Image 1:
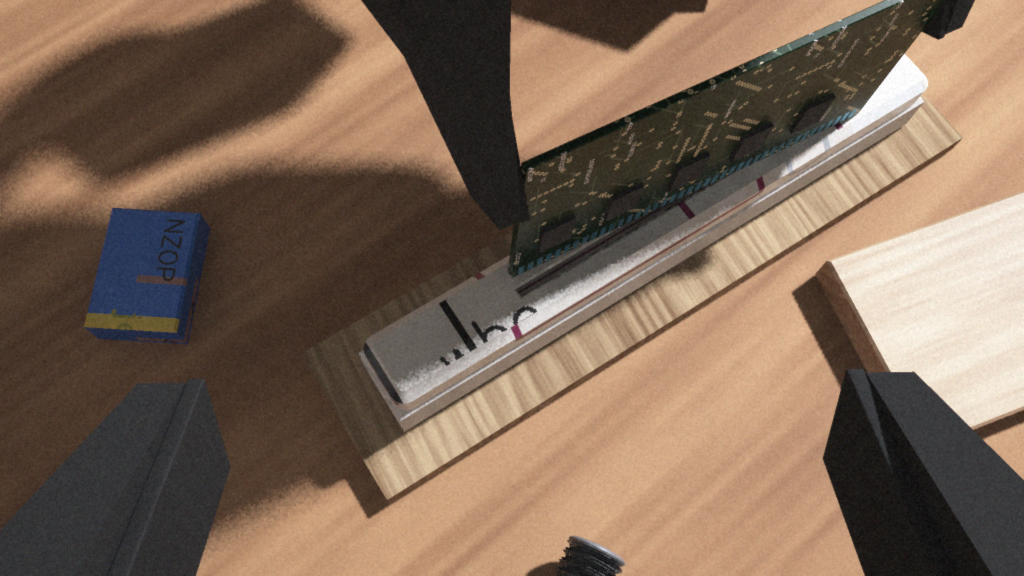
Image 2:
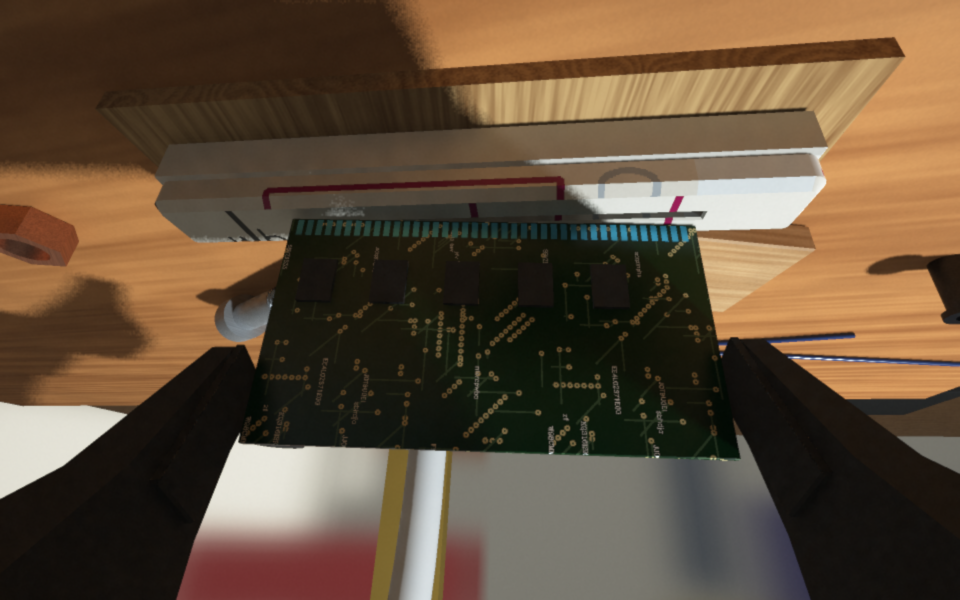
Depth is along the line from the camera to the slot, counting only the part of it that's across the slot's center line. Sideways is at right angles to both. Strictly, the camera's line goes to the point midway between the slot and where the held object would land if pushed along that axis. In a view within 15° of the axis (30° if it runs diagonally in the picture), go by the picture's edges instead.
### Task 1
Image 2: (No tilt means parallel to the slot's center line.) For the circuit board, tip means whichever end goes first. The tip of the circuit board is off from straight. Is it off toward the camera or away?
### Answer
toward
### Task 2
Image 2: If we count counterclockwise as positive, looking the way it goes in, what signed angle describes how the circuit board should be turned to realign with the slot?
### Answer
5°
